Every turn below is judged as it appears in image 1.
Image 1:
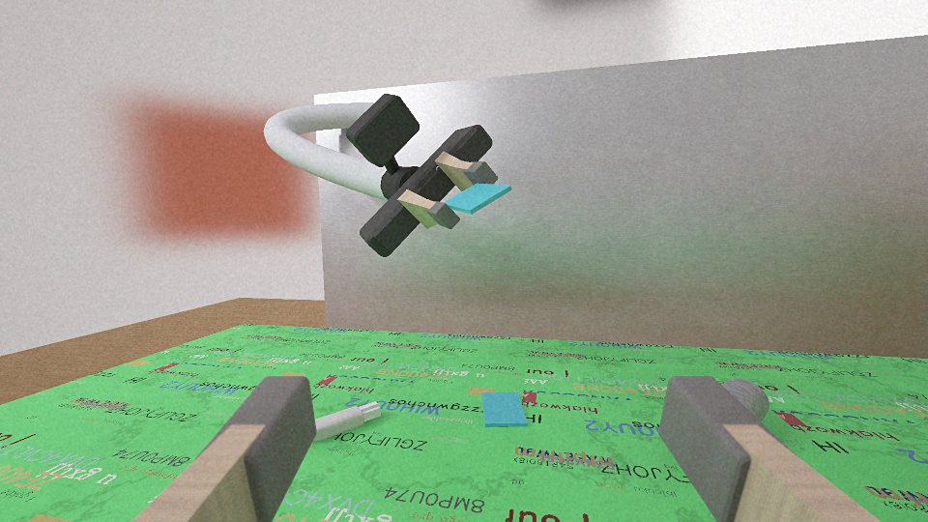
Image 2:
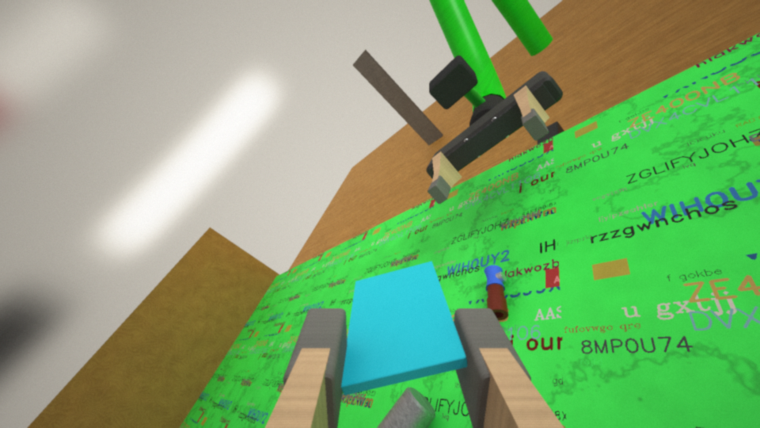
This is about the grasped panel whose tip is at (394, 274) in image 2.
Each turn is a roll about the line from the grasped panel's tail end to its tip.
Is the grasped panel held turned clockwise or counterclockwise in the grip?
clockwise
